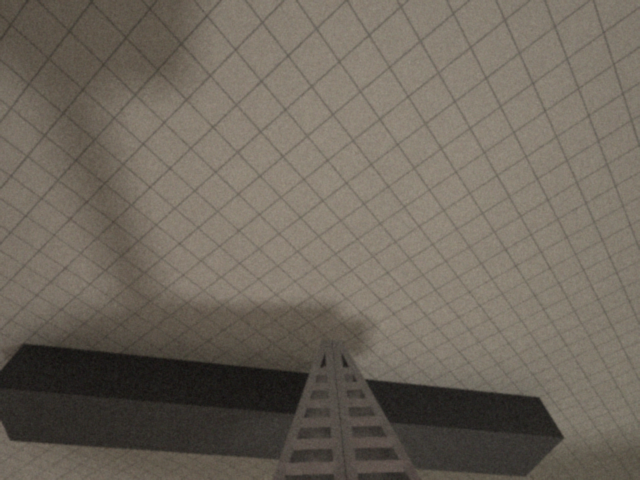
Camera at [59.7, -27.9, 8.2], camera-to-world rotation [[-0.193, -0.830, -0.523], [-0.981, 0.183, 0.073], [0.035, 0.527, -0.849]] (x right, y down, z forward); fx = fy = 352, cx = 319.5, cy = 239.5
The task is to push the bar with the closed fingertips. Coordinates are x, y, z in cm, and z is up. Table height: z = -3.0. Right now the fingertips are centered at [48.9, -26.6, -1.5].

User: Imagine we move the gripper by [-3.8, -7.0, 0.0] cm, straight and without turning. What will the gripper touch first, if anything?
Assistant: Nothing

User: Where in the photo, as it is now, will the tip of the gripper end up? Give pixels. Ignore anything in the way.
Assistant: [502, 377]

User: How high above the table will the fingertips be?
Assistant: 1.5 cm

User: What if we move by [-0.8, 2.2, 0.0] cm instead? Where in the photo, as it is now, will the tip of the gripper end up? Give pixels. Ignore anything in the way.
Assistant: [283, 364]

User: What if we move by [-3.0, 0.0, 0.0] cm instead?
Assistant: [343, 389]
